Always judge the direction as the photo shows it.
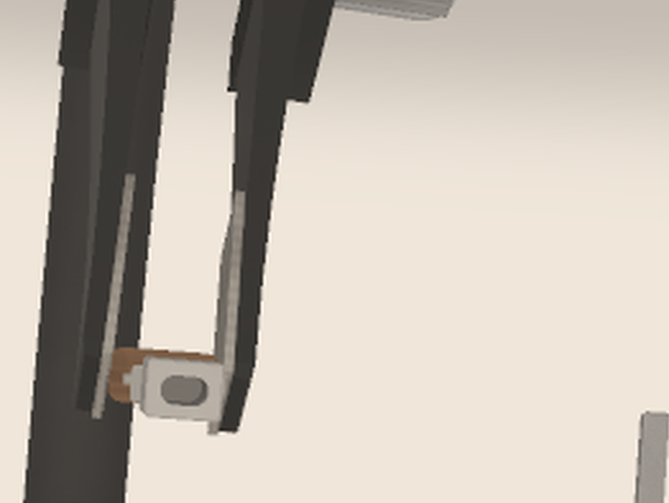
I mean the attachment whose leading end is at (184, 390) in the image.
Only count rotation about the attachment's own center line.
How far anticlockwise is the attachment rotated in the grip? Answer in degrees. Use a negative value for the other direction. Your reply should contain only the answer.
4
